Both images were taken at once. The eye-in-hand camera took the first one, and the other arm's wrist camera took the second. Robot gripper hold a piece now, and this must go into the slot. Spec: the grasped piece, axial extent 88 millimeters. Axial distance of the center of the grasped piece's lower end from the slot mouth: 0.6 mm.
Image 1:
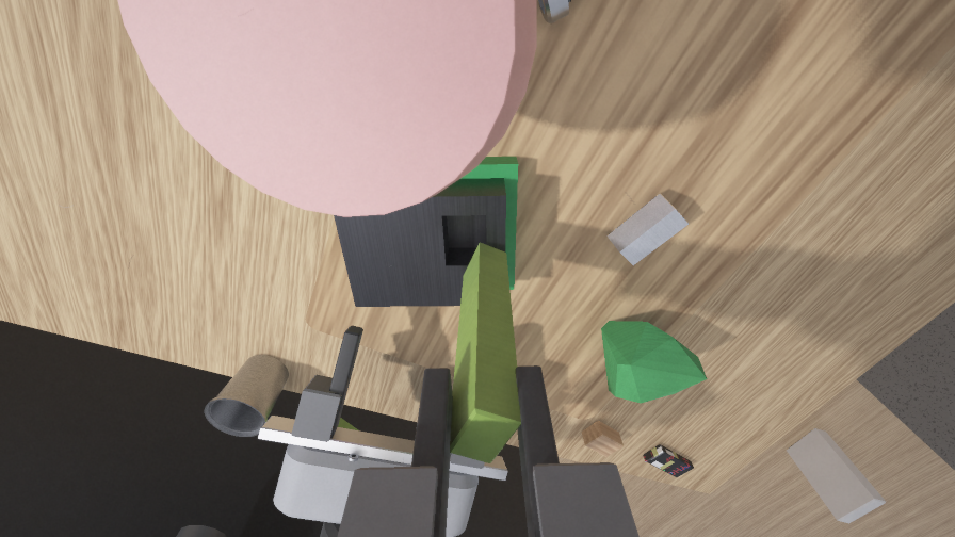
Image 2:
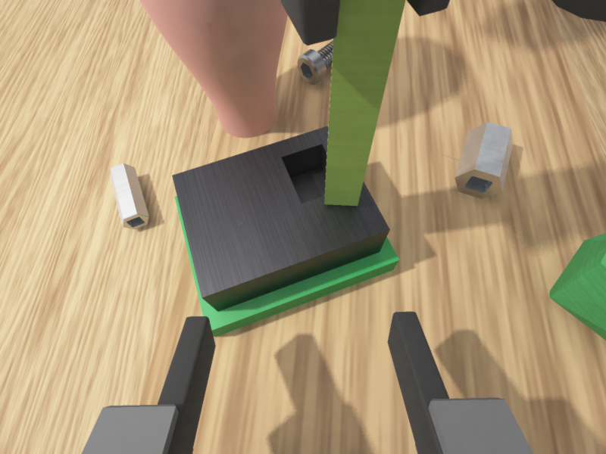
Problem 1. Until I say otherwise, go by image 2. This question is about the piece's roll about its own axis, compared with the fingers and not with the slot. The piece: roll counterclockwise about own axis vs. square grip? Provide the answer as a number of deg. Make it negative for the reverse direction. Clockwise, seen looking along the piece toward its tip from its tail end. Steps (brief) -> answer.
Across its tip, its midline runs from (327, 185) to (355, 186)
Square in the fingers, that would run from (328, 190) to (354, 181)
So it's rolled about 25° clockwise
Answer: -25
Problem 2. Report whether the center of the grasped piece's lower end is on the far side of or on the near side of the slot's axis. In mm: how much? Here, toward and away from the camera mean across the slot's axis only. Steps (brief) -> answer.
Image 2: tip at (341, 185), slot at (312, 172)
Image 1: tip at (484, 263), slot at (465, 241)
Let g be the gap along the axis, d the offset away from image 2's camera, and s the offset to the right in image 2
s ≈ 12.1 mm
In image 2 it looks -5.5 mm out along the axis: 0.58 g + 0.82 d - 0.06 s = -5.5
In image 1 it looks 8.9 mm out along the axis: 0.46 g - 0.85 d + 0.27 s = 8.9
Solving: g = 0.6 mm, d = -6.3 mm
Answer: Near side, 6.3 mm
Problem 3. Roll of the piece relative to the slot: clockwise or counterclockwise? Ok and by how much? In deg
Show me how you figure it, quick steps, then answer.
Across its tip, its midline runs from (327, 185) to (355, 186)
Matched to the slot, that would run from (328, 190) to (354, 181)
So it's rolled about 25° clockwise
Answer: Clockwise, 25 degrees
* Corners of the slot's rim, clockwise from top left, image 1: (441, 215), (486, 215), (486, 265), (445, 265)
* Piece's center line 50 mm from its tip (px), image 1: (484, 338)
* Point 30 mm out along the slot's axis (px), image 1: (461, 278)
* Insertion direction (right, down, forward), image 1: [0.02, -0.52, 0.85]
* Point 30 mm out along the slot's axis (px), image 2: (311, 120)
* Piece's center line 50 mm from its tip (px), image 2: (354, 84)
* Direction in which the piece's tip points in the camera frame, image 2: [0.05, 0.44, 0.90]
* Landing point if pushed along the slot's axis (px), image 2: (341, 186)
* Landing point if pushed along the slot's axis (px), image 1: (484, 262)
